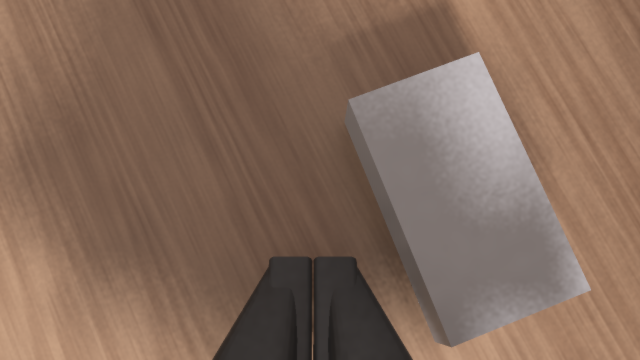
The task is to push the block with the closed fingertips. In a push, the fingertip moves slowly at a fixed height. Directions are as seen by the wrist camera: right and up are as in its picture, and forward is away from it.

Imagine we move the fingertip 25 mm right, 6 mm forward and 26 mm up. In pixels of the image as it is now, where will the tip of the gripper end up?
[431, 151]

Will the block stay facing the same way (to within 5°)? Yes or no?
No
